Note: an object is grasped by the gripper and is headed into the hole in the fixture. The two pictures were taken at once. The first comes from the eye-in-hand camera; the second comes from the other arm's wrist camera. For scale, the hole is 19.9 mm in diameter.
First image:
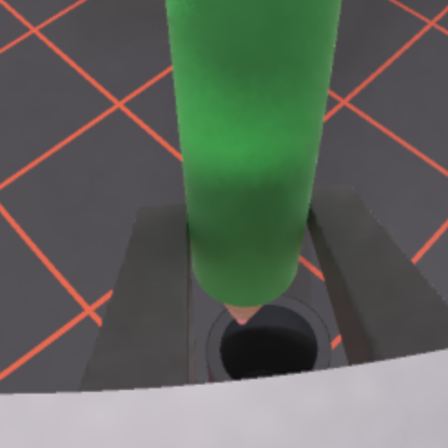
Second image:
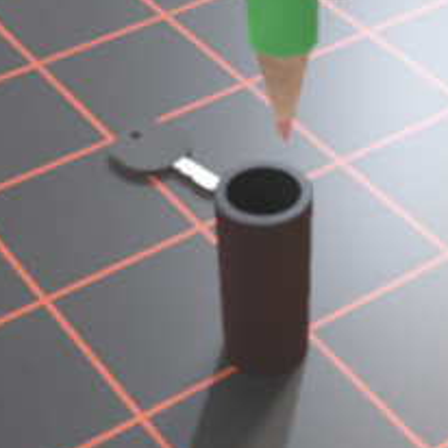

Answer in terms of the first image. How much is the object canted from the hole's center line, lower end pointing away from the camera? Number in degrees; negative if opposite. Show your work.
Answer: If it were straight, the object would be seen about 23° from end-on
It's seen about 21° from end-on
Its top leans 23 - 21 = 2° towards the camera, so its lower end points away from the camera
Answer: 2
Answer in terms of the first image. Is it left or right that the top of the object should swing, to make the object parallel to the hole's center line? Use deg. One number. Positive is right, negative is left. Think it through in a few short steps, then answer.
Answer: Lower end at (242, 320)
50 mm back along its center line: (248, 172)
If it were straight, that would be at (240, 159)
The difference has a component of 9.0 px right
At about 8.08 px/mm, that's 9.0 / 8.08 = 1.1 mm
Its top leans asin(1.1 / 50) = 1° that way, so its lower end points left
Answer: -1
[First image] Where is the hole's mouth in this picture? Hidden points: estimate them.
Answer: (268, 348)
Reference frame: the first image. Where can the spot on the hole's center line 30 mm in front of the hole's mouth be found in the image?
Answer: (274, 284)
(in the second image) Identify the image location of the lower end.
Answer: (284, 139)
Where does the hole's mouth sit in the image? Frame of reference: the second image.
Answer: (263, 190)
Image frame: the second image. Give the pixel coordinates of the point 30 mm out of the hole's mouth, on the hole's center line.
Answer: (261, 86)
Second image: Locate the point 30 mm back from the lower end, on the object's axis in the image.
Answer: (282, 21)
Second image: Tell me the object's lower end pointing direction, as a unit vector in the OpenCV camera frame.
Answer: [0.03, 0.63, 0.78]
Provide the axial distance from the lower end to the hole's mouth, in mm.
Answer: 15.8 mm
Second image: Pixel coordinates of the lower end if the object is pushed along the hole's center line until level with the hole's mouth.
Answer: (284, 191)
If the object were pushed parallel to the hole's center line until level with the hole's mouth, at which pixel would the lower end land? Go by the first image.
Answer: (242, 350)
